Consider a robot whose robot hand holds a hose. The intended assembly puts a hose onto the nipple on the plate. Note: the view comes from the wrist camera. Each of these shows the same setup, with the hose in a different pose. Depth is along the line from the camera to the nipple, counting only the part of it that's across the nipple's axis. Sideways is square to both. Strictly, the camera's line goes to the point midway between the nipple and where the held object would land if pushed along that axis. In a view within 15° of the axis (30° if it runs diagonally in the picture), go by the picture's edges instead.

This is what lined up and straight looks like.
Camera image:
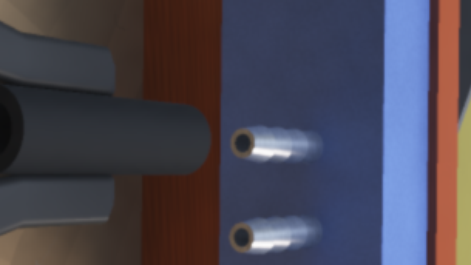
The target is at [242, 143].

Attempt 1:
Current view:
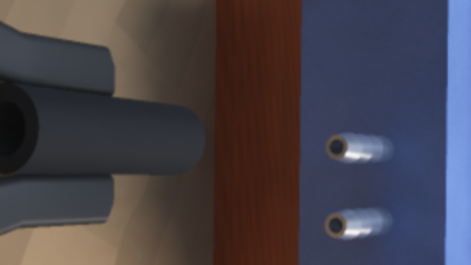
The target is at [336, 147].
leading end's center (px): [176, 140]
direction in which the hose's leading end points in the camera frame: [0.44, 0.01, 0.90]

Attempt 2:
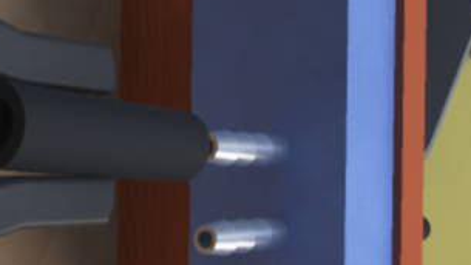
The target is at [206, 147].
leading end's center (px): [182, 146]
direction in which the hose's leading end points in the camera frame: [0.51, 0.05, 0.86]

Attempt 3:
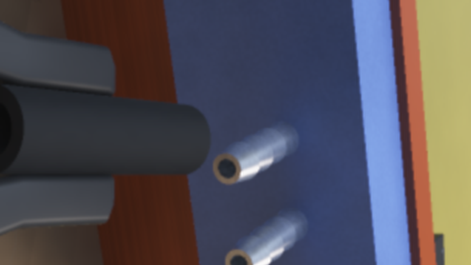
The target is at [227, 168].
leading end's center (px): [183, 139]
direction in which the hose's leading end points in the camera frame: [0.52, 0.01, 0.85]

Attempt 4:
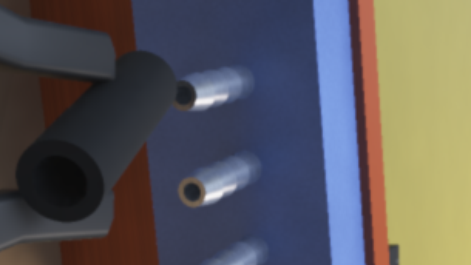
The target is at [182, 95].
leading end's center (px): [143, 83]
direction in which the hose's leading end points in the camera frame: [0.12, -0.41, 0.91]

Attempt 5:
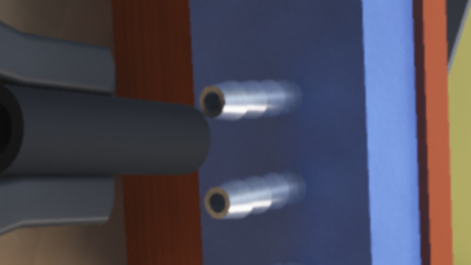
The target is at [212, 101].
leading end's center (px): [183, 139]
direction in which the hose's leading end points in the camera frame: [0.52, 0.01, 0.85]

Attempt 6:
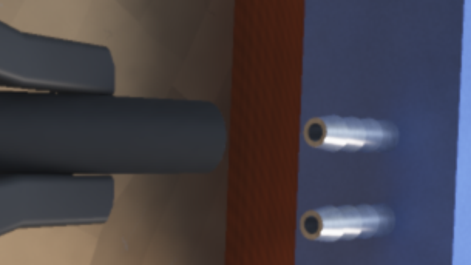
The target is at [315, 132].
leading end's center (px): [206, 137]
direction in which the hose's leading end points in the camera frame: [0.77, -0.01, 0.64]

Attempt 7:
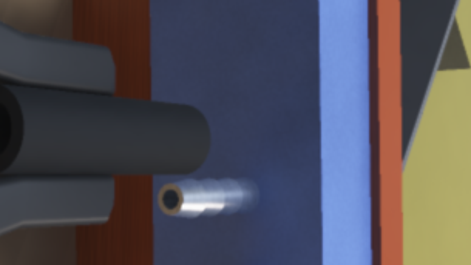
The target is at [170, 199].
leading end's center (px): [183, 139]
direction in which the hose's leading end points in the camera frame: [0.52, 0.01, 0.85]
